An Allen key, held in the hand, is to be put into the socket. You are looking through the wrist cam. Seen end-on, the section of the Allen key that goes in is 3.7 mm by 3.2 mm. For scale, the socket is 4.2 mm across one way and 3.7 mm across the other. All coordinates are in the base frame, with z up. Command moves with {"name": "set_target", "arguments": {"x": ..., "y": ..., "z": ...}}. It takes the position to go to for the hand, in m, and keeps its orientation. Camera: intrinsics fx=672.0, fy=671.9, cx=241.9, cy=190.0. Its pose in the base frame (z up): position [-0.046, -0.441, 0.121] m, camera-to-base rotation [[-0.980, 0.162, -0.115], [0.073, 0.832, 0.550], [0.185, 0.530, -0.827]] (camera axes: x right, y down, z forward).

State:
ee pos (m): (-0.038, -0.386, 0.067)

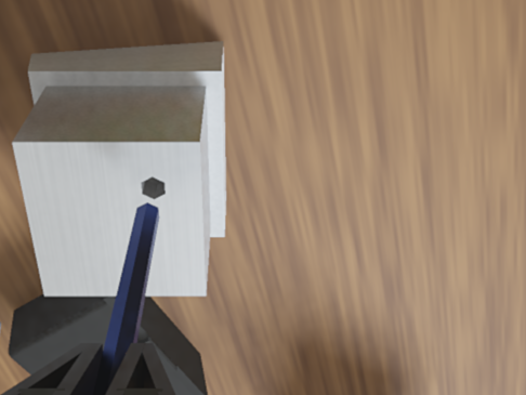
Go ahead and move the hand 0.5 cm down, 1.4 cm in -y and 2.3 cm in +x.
{"name": "set_target", "arguments": {"x": -0.015, "y": -0.400, "z": 0.062}}
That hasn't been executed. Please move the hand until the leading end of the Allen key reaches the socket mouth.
{"name": "set_target", "arguments": {"x": -0.039, "y": -0.386, "z": 0.061}}
